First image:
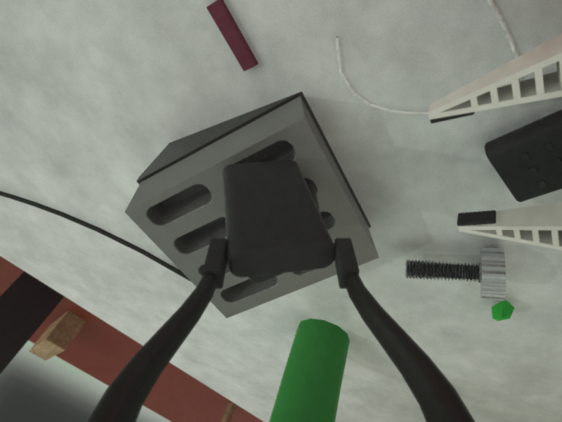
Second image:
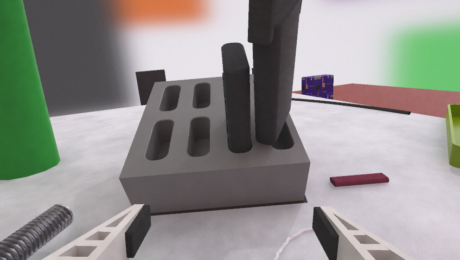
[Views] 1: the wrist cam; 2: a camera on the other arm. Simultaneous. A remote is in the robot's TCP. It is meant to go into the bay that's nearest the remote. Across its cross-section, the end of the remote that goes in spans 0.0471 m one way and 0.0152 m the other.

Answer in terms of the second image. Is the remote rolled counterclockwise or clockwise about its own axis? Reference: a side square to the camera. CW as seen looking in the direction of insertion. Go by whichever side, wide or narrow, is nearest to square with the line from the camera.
Clockwise

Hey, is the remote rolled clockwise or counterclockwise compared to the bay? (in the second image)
Clockwise

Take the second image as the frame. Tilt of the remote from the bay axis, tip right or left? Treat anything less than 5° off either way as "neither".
neither

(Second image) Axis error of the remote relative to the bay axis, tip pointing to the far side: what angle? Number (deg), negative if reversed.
8.0

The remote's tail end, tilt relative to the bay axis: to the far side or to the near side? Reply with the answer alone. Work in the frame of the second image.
Near side

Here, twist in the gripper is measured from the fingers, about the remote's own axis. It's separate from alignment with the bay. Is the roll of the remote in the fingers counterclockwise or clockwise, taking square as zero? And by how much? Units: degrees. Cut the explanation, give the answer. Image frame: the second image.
Counterclockwise, 0.1°
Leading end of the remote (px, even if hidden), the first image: (260, 172)
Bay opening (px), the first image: (259, 165)
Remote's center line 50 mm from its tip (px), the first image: (272, 217)
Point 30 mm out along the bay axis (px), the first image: (258, 190)
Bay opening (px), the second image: (277, 128)
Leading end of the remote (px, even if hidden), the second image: (273, 123)
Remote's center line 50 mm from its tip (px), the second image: (276, 65)
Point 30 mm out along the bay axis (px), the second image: (279, 93)
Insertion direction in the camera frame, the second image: [0.06, 0.79, 0.60]
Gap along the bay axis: 0.47 cm
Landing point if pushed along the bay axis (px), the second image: (273, 128)
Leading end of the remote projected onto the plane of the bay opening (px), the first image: (260, 168)
